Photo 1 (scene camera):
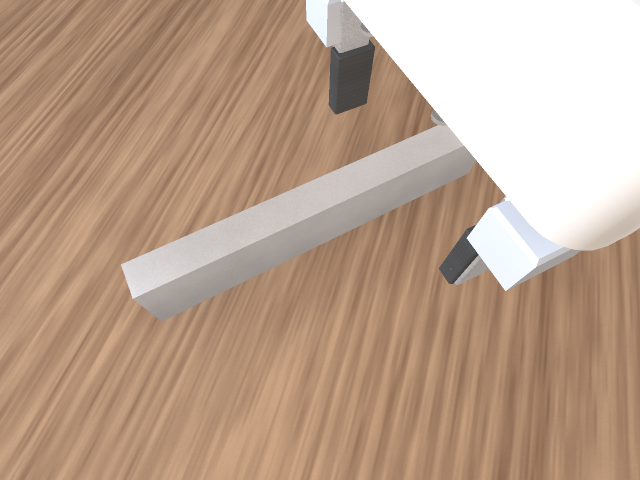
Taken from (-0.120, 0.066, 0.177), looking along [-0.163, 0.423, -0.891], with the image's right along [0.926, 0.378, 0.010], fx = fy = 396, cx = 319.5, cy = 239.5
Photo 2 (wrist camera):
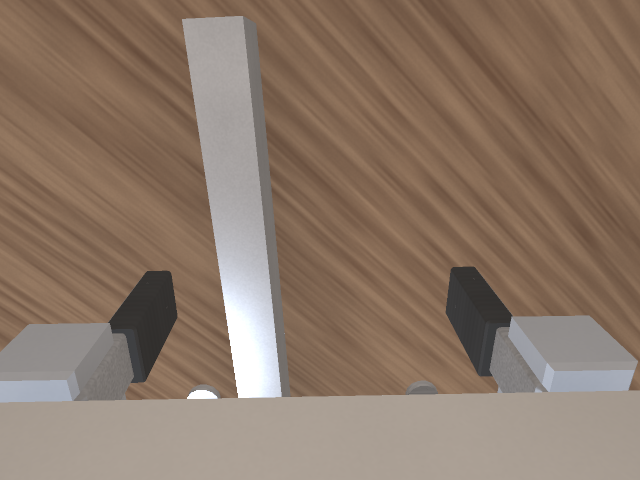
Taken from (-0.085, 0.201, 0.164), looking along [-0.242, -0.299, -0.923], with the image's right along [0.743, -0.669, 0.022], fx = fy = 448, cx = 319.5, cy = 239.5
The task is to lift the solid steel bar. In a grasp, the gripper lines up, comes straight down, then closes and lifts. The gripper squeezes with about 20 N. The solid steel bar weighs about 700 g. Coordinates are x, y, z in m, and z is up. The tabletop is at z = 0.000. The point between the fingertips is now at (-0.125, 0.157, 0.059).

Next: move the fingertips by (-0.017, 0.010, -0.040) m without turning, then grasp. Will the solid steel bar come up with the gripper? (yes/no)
yes

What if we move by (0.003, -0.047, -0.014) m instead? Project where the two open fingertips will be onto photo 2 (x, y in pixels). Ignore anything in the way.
(304, 360) and (527, 356)

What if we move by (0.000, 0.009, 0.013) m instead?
(129, 295) and (439, 291)

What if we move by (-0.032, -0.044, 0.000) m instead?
(215, 445) and (447, 440)

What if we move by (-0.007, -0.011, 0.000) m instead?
(190, 335) and (451, 331)

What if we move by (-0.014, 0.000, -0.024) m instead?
(167, 282) and (392, 279)

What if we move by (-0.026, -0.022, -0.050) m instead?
(209, 306) and (391, 303)

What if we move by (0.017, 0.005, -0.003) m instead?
(207, 236) and (486, 232)
